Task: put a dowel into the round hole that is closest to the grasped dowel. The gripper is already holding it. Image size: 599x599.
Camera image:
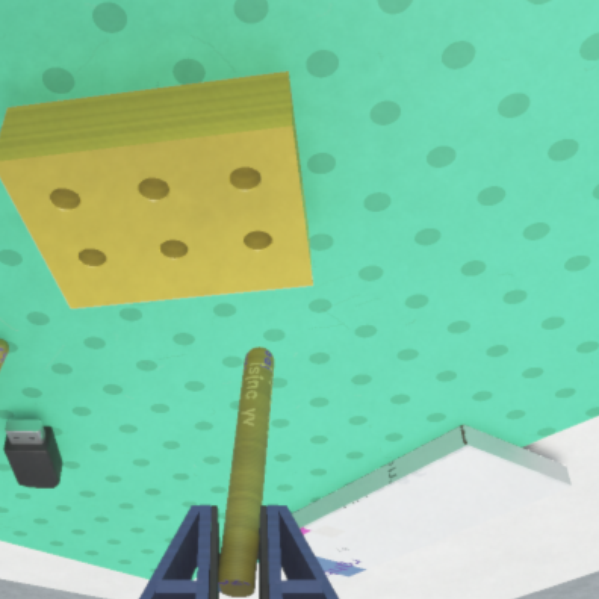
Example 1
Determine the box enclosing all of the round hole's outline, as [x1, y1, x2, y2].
[243, 231, 271, 250]
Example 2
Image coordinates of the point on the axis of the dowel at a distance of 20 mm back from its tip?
(251, 440)
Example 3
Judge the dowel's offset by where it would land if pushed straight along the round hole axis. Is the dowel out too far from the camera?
No
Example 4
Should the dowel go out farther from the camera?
Yes
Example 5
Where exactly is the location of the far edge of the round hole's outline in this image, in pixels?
(257, 250)
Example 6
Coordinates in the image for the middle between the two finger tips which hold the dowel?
(239, 526)
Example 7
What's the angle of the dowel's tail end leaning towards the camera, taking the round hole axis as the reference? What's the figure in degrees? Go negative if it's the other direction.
8
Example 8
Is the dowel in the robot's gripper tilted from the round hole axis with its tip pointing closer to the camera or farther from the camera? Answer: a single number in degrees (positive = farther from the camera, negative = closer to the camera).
8
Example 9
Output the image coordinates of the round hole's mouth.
(257, 241)
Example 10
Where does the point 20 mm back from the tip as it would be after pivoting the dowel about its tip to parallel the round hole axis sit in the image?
(262, 449)
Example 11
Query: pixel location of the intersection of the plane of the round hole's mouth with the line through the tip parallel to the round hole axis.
(258, 237)
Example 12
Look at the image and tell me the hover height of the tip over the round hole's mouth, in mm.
28.2
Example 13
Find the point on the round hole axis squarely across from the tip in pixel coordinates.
(259, 354)
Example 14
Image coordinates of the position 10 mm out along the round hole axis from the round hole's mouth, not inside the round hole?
(258, 278)
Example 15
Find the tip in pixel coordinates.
(260, 350)
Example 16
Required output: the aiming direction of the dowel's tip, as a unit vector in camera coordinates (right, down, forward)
[0.10, -0.69, 0.72]
